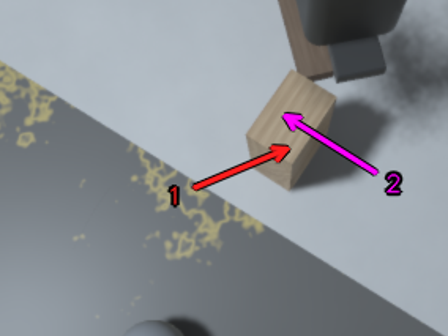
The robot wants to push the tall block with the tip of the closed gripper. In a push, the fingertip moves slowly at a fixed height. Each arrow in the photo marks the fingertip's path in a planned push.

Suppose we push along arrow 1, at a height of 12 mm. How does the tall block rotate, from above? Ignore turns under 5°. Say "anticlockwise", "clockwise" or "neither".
neither
